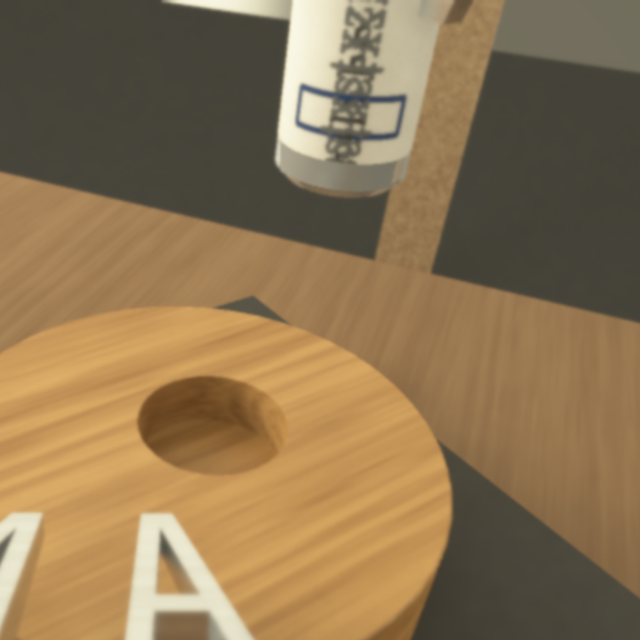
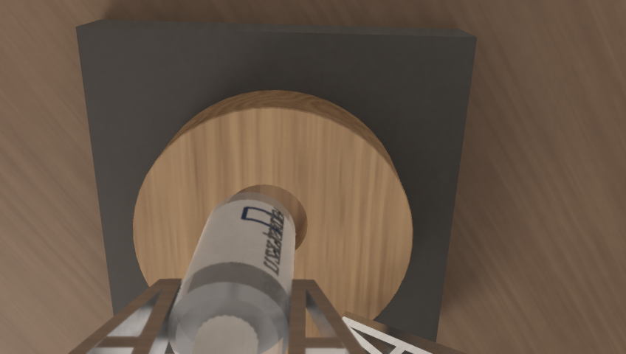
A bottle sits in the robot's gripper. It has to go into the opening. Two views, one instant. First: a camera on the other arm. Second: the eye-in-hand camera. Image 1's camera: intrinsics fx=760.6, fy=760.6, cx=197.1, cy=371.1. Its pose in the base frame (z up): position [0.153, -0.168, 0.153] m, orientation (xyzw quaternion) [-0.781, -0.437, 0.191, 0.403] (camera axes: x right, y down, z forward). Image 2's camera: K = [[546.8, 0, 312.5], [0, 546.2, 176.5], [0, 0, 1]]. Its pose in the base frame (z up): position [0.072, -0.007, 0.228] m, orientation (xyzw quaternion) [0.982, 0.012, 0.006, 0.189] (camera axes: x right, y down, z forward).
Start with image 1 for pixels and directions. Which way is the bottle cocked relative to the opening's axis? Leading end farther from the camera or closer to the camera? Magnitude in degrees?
0°

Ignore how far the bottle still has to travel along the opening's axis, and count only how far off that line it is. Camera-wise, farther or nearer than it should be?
Farther

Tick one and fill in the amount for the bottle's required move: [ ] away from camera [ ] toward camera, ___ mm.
Toward camera, 15.2 mm
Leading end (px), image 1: (338, 175)
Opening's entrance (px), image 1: (212, 421)
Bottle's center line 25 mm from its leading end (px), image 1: (363, 27)
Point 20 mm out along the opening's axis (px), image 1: (219, 342)
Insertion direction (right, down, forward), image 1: [-0.05, 0.80, 0.60]
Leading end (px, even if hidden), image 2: (251, 229)
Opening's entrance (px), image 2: (264, 224)
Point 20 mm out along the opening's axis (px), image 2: (260, 251)
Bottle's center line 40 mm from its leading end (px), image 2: (230, 324)
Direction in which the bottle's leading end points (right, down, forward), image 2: [0.00, -0.37, 0.93]
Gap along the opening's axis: 49.2 mm
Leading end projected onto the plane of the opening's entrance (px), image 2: (265, 163)
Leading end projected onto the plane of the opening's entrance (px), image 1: (301, 388)

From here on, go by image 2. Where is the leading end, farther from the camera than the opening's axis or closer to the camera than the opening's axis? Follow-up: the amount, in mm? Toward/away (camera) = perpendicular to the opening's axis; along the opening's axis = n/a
Closer, 23.0 mm

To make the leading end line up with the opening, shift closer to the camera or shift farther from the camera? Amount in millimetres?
Farther, 23.0 mm

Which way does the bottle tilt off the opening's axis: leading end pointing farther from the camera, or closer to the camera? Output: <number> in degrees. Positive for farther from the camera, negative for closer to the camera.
0
